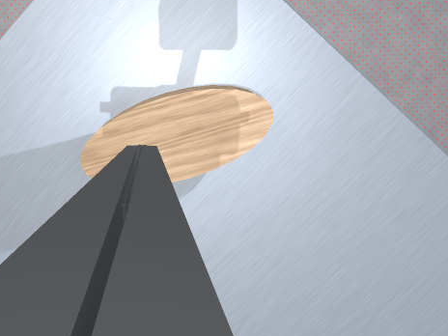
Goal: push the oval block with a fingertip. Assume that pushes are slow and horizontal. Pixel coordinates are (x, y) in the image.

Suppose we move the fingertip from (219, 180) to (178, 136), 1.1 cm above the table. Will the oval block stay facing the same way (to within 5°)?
Yes
